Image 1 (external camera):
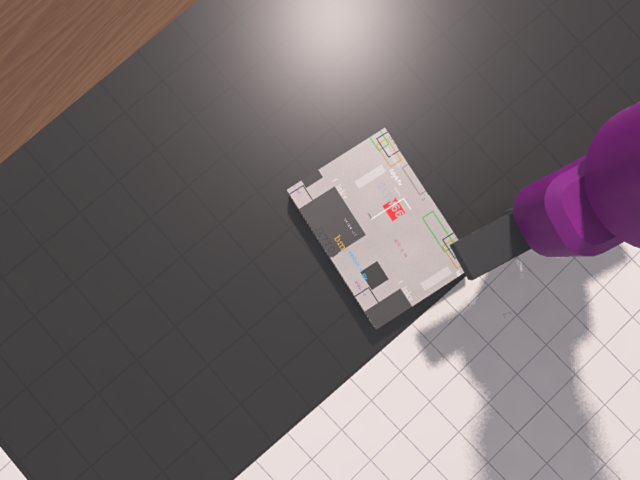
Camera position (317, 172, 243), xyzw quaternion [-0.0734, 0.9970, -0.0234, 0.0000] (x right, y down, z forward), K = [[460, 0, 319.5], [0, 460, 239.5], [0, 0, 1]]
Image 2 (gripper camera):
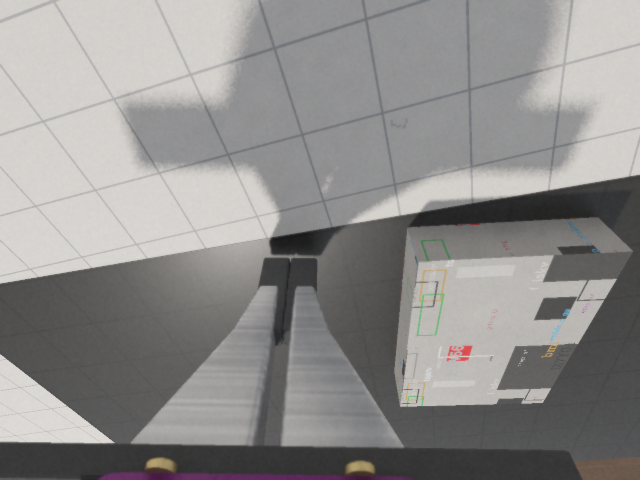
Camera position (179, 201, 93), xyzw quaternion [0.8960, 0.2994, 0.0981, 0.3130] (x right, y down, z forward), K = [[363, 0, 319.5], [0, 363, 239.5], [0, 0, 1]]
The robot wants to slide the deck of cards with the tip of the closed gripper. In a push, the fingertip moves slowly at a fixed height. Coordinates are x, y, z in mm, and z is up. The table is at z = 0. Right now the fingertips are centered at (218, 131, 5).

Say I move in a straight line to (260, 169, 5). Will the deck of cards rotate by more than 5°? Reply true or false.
true
